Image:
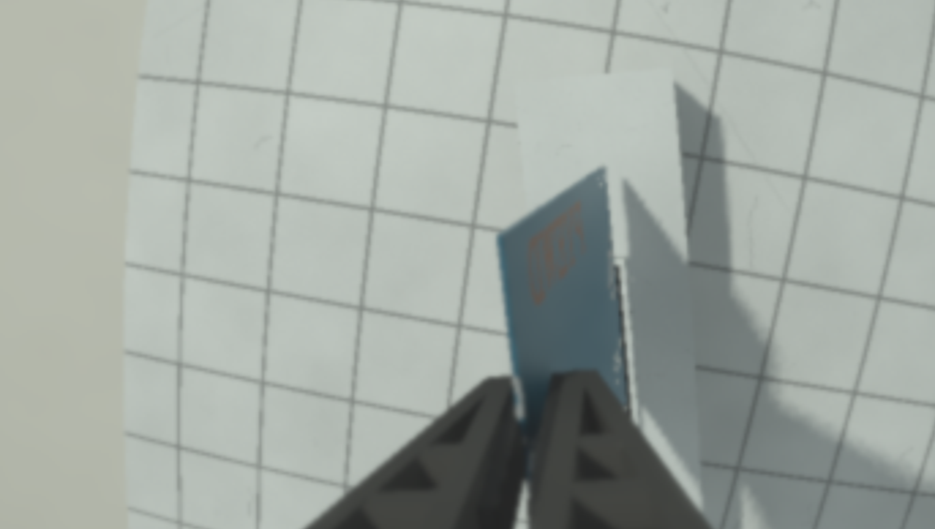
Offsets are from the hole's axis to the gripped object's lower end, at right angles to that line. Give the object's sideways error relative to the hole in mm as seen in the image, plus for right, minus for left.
-1.9 mm
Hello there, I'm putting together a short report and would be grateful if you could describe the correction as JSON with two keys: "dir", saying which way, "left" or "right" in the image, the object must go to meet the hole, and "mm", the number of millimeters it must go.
{"dir": "right", "mm": 1.9}
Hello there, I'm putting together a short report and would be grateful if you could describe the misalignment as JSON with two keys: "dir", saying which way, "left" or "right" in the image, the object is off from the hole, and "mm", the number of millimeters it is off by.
{"dir": "left", "mm": 1.9}
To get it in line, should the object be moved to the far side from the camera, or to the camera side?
To the far side from the camera, 24.0 mm.
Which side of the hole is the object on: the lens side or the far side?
the lens side
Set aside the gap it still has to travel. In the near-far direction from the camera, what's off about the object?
It's too near the camera.
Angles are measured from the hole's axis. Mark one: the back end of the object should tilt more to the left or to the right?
right
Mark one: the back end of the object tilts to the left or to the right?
left
